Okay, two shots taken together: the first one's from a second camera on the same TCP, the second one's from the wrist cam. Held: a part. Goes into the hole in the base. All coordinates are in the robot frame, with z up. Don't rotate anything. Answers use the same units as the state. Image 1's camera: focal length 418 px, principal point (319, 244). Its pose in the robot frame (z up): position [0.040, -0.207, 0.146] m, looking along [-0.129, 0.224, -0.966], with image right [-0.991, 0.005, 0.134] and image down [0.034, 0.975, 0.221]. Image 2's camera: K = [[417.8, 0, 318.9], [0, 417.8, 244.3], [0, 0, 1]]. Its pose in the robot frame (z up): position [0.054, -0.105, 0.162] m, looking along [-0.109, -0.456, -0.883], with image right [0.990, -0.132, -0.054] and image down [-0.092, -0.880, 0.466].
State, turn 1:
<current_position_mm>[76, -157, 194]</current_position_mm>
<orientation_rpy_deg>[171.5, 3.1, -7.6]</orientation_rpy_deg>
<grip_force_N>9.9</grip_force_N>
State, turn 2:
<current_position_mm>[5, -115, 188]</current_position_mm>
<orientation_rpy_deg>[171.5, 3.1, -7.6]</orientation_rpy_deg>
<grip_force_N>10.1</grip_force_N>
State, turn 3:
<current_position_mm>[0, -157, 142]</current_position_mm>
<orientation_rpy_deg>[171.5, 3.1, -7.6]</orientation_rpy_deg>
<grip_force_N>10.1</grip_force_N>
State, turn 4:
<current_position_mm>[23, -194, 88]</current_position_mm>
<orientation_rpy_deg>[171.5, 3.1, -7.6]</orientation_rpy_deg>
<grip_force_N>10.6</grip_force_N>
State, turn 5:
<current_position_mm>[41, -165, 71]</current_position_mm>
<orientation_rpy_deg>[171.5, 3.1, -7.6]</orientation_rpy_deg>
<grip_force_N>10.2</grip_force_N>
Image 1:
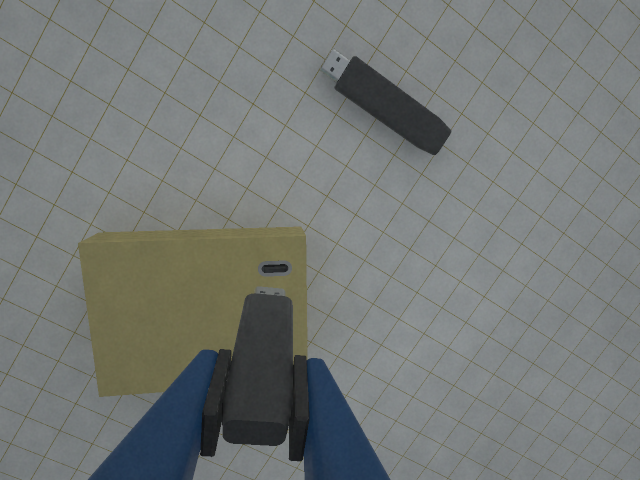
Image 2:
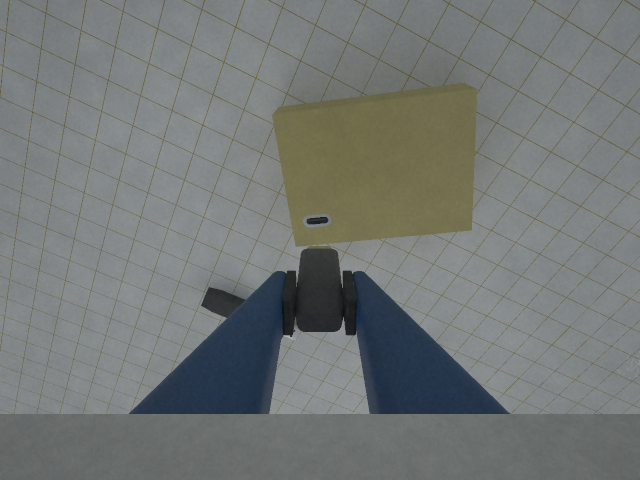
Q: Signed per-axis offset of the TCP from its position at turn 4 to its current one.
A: [18, 29, -17]
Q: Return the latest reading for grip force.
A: 10.2 N
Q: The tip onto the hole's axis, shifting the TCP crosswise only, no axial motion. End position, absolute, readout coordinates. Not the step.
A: [39, -165, 71]
